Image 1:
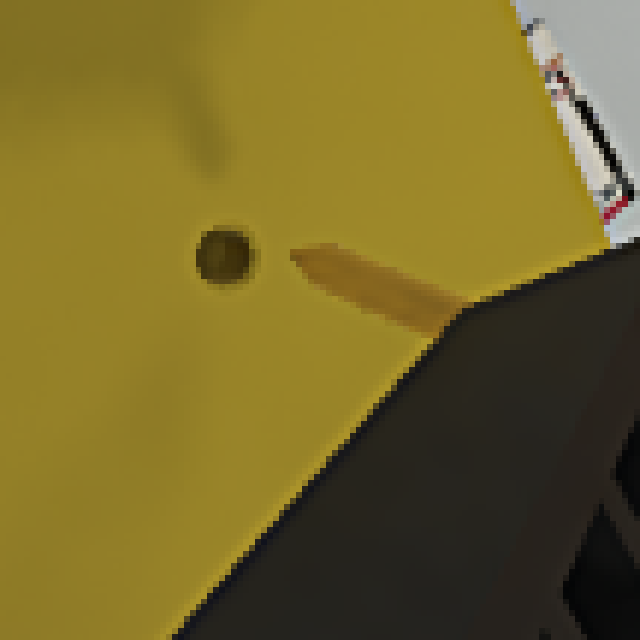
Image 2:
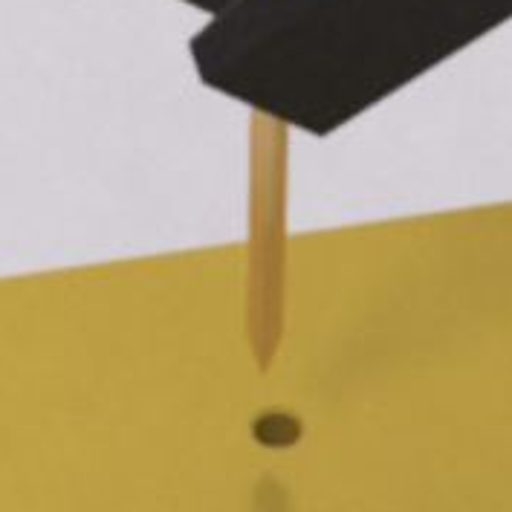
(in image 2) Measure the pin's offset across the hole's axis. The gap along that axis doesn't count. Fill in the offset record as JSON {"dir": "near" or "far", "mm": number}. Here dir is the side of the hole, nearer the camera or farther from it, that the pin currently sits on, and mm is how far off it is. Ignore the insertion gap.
{"dir": "near", "mm": 0.9}
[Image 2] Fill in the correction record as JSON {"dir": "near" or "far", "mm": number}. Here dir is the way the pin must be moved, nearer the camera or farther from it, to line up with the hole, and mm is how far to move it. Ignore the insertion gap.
{"dir": "far", "mm": 0.9}
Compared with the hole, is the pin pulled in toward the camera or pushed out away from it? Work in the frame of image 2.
Pulled in
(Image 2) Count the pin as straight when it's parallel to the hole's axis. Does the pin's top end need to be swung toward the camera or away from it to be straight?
The top end needs to be swung toward the camera.
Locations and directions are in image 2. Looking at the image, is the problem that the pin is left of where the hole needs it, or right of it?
It's left of it.
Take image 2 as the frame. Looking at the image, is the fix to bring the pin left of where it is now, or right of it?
The fix is to bring it right.
